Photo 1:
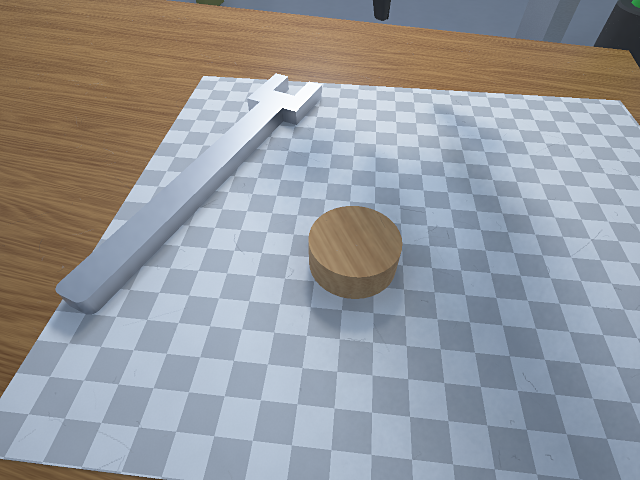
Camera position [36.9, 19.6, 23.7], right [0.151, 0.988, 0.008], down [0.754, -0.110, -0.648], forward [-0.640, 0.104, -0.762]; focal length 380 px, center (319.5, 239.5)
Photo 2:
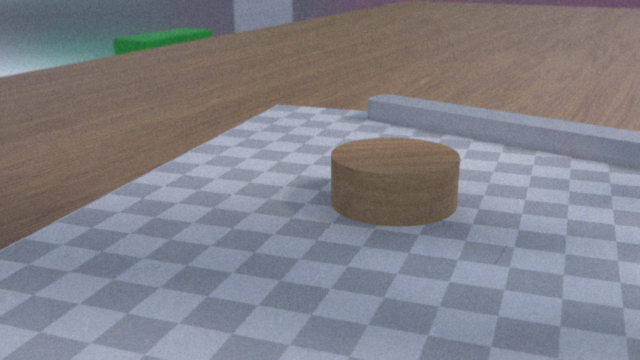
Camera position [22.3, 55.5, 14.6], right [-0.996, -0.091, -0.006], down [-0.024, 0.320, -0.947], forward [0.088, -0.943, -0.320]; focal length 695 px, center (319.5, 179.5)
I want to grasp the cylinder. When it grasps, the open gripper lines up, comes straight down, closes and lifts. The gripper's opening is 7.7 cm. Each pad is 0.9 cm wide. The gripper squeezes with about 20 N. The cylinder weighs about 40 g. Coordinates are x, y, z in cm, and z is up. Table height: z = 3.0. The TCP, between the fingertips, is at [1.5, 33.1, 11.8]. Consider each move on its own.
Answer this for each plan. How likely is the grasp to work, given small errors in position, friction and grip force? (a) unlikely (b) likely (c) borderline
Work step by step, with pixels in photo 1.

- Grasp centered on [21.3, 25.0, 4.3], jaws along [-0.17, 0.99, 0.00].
Open fingertips: [306, 258] and [413, 230]
Their height above the table: 1.3 cm
Way in: clear.
The fingers overlap it by 1.1 cm from their tips.
Width at the pads: 5.9 cm
Once gripped, the pads press on it head-on.
Weight: about 40 g
Center of mass: [353, 250], 0.3 cm horizontally from the middle of where it's gripped
The pads can hold that.
Answer: b

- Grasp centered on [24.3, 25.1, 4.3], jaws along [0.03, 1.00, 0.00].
Open fingertips: [312, 286] and [434, 274]
Their height above the table: 1.3 cm
Way in: clear.
The fingers overlap it by 1.1 cm from their tips.
They meet a corner or a slope.
That's too steep for friction to hold.
Answer: a

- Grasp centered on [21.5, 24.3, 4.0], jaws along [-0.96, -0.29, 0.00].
Open fingertips: [326, 212] and [381, 294]
Their height above the table: 1.0 cm
Way in: clear.
The fingers overlap it by 1.4 cm from their tips.
Width at the pads: 5.9 cm
Once gripped, the pads press on it head-on.
Weight: about 40 g
Center of mass: [353, 250], 0.1 cm horizontally from the middle of where it's gripped
The pads can hold that.
Answer: b

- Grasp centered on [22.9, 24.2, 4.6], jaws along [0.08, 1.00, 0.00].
Open fingertips: [295, 264] and [416, 257]
Their height above the table: 1.6 cm
Way in: clear.
The fingers overlap it by 0.8 cm from their tips.
Width at the pads: 5.6 cm
Once gripped, the pads press on it about 15° from head-on.
Weight: about 40 g
Center of mass: [353, 250], 1.2 cm horizontally from the middle of where it's gripped
The pads can hold that.
Answer: b

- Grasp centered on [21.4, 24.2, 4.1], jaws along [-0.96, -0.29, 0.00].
Open fingertips: [325, 211] and [381, 292]
Their height above the table: 1.1 cm
Way in: clear.
The fingers overlap it by 1.3 cm from their tips.
Width at the pads: 5.9 cm
Once gripped, the pads press on it head-on.
Weight: about 40 g
Center of mass: [353, 250], 0.1 cm horizontally from the middle of where it's gripped
The pads can hold that.
Answer: b

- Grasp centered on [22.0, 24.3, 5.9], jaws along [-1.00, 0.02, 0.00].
Open fingertips: [345, 195] and [369, 289]
Their height above the table: 2.9 cm
Way in: clear.
Between the pads: nothing. They close 0.5 cm short of it.
Answer: a

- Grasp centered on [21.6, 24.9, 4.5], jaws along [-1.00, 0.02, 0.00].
Open fingertips: [350, 204] and [374, 295]
Their height above the table: 1.5 cm
Way in: clear.
The fingers overlap it by 0.9 cm from their tips.
Width at the pads: 5.8 cm
Once gripped, the pads press on it head-on.
Weight: about 40 g
Center of mass: [353, 250], 0.5 cm horizontally from the middle of where it's gripped
The pads can hold that.
Answer: b

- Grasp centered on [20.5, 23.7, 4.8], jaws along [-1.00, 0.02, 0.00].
Open fingertips: [332, 192] and [351, 278]
Their height above the table: 1.8 cm
Way in: a finger hits the cylinder at [345, 275].
Answer: a
